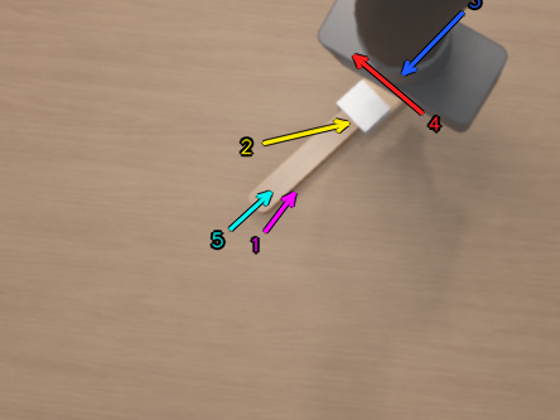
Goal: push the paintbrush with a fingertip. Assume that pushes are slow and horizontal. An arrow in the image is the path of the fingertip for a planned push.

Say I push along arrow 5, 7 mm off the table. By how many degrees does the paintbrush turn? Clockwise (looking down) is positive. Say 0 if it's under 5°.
0
